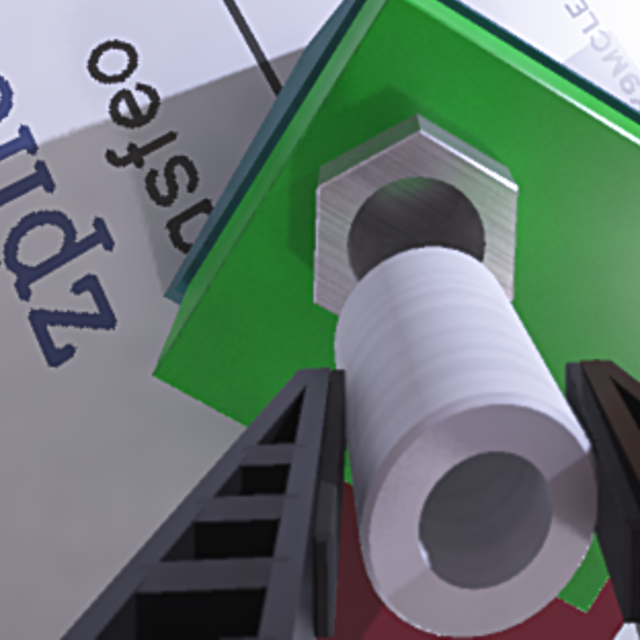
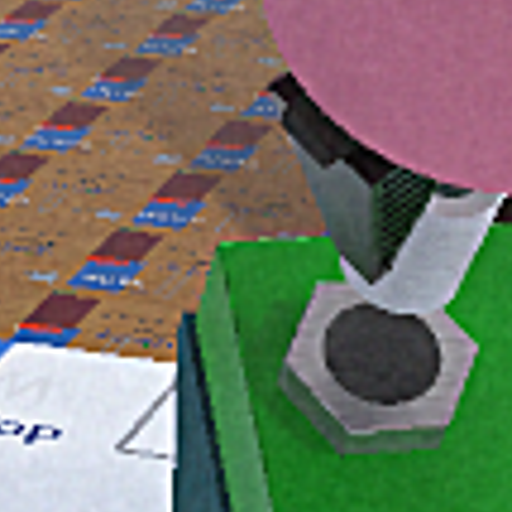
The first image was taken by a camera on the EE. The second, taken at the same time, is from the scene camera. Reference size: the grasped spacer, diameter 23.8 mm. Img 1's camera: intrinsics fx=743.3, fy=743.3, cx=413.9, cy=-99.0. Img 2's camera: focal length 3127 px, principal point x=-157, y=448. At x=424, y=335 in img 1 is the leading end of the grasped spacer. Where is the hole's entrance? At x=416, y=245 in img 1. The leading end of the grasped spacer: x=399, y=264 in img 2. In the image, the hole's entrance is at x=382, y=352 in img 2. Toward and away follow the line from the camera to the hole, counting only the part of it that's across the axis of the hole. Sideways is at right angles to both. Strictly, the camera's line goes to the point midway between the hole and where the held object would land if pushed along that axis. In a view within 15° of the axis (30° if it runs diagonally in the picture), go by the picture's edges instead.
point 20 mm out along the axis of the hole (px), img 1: x=427, y=312
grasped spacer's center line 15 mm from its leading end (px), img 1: x=451, y=416
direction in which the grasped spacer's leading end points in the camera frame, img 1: [-0.19, -0.03, 0.98]
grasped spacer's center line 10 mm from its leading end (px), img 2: x=414, y=232
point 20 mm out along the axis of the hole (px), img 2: x=403, y=298
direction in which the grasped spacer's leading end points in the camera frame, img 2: [-0.15, 0.55, 0.82]
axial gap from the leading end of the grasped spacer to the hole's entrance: 29.8 mm
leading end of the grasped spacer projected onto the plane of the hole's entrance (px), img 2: x=367, y=347
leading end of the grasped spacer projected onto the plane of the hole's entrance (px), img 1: x=408, y=230

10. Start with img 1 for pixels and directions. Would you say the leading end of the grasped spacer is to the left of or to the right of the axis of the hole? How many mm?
1.0 mm left

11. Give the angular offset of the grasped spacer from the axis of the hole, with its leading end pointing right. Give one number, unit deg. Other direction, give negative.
-6

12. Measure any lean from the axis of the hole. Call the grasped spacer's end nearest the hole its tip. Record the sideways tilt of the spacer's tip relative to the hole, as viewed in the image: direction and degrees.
Left, 6°

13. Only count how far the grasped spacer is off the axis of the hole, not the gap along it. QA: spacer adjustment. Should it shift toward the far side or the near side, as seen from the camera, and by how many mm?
Far side, 2.9 mm

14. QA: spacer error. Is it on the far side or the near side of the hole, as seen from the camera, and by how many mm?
Near side, 2.9 mm
